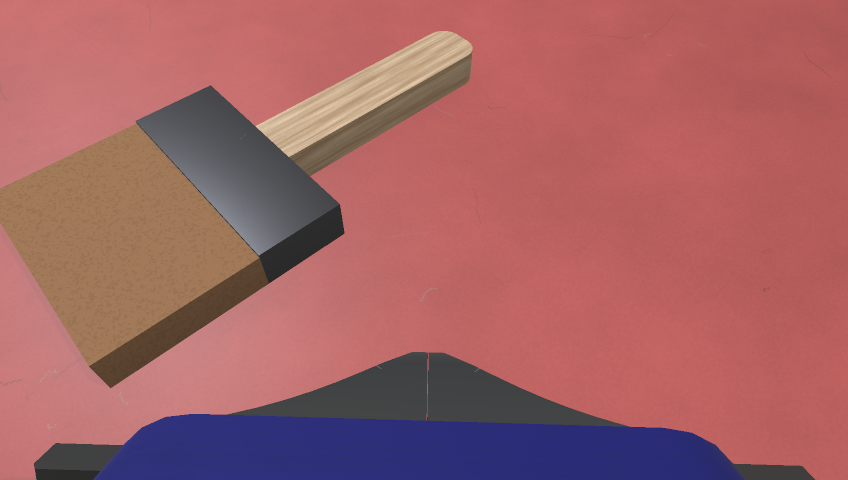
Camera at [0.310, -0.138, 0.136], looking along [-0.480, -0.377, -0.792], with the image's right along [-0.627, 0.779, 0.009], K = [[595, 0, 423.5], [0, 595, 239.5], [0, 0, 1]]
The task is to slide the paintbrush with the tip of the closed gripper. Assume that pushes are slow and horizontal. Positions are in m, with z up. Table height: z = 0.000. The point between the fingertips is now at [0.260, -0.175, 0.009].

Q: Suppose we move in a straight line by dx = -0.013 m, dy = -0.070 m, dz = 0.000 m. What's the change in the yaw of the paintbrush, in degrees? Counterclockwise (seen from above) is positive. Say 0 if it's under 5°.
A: 0
